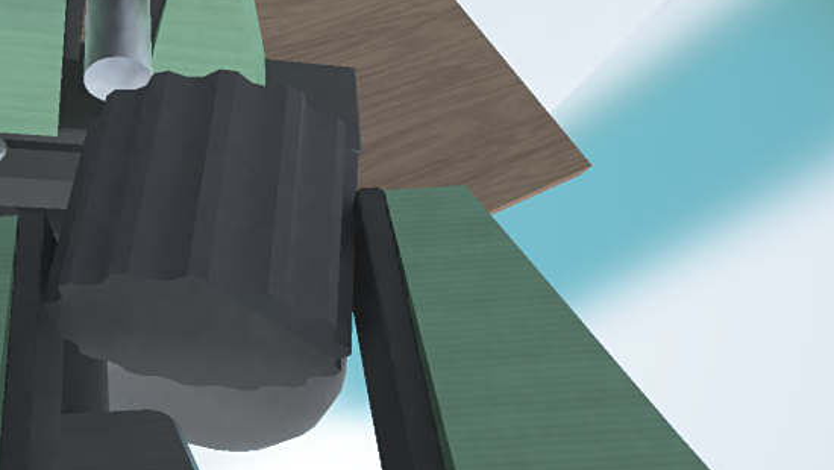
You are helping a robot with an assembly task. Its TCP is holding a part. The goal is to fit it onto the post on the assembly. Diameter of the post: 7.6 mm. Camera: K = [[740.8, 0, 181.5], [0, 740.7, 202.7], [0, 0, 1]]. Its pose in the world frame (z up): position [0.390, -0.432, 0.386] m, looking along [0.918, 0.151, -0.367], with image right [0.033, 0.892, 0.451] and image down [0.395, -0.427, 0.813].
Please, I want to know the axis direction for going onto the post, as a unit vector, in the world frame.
[0.15, 0.40, -0.90]
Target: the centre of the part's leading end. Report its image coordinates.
[220, 158]
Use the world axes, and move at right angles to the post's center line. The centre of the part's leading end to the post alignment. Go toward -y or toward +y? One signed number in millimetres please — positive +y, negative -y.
-9.6
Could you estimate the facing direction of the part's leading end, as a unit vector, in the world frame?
[0.12, 0.57, -0.81]
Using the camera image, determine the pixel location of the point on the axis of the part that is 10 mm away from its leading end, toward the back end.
[207, 245]
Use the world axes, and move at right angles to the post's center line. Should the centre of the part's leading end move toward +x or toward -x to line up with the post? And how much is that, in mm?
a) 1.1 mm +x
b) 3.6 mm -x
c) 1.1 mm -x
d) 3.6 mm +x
a
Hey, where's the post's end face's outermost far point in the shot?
[120, 102]
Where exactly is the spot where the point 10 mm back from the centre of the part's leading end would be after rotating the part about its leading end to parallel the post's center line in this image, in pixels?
[227, 244]
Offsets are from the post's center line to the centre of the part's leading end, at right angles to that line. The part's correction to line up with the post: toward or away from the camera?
Away
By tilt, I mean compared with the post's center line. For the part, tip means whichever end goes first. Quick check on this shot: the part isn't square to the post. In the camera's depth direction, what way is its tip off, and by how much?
Toward the camera, 2°
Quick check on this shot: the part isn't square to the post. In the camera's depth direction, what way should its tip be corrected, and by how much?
Away from the camera, 2°
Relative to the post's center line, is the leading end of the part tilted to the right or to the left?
Right
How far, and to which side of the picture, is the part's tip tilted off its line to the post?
11° to the right
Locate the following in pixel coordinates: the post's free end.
[118, 80]
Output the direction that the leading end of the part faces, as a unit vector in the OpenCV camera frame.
[0.15, -0.86, 0.50]
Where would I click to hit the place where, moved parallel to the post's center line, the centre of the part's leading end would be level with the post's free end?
[212, 68]
